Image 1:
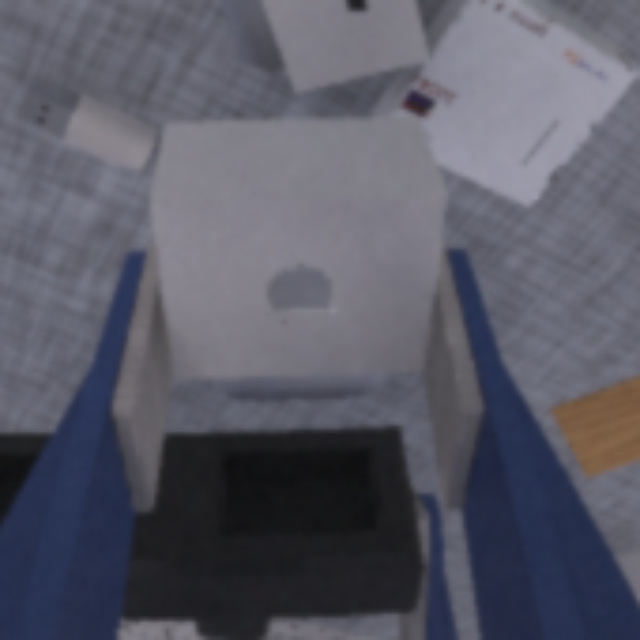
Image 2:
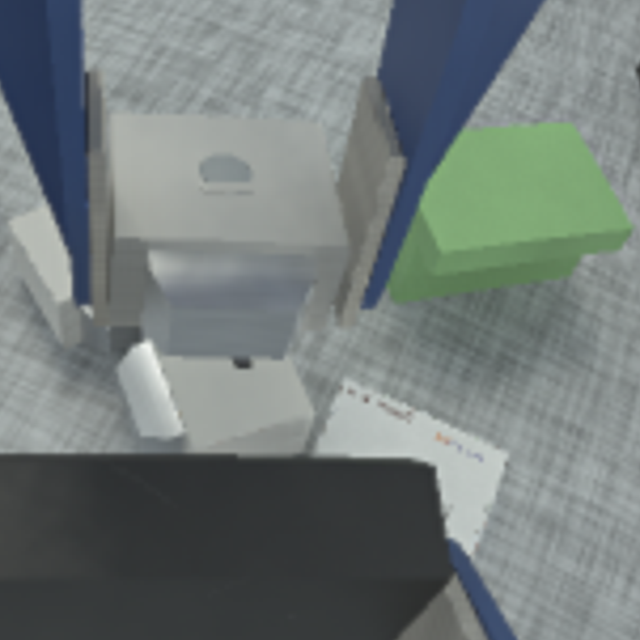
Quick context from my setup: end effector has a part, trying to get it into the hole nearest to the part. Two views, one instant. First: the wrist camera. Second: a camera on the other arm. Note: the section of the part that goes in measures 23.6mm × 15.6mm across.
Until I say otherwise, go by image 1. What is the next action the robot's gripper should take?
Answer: It's lined up and straight, so slide it straight in.
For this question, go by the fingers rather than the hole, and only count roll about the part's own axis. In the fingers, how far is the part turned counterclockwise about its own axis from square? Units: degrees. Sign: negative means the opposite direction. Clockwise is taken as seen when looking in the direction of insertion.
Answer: 2
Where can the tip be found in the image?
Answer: [297, 371]
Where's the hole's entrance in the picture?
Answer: [299, 489]
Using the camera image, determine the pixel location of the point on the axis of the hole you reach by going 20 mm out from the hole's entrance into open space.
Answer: [299, 407]
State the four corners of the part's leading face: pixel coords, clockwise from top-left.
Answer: [237, 347], [353, 344], [360, 397], [236, 401]
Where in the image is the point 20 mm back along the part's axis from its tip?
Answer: [296, 261]
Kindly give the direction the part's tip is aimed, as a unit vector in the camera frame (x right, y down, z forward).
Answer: [0.01, 0.81, 0.59]
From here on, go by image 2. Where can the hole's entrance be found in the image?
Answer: [250, 509]
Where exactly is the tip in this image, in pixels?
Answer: [230, 334]
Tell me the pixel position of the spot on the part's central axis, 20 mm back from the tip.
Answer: [219, 231]
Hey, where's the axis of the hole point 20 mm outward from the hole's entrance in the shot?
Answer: [237, 380]
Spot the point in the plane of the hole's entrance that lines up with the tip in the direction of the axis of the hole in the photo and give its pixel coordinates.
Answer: [247, 509]
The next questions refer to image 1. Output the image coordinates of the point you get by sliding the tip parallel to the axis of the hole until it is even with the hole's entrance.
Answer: [297, 490]
